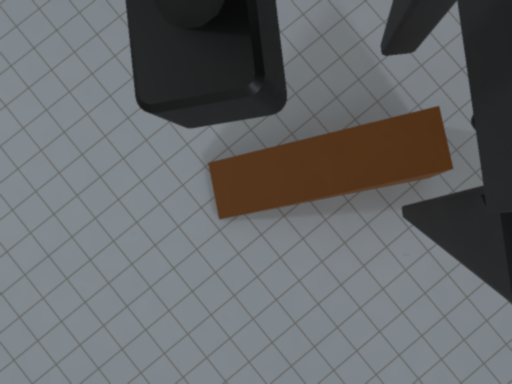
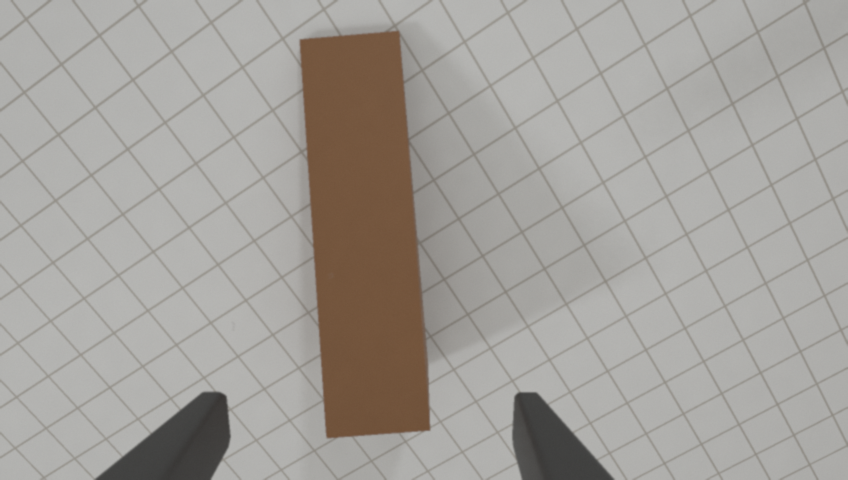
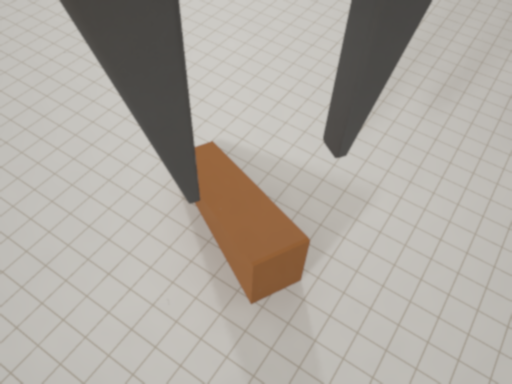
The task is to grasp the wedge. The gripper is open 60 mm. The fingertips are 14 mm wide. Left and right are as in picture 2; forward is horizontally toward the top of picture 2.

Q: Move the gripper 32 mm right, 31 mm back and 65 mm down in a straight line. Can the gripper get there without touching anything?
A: No
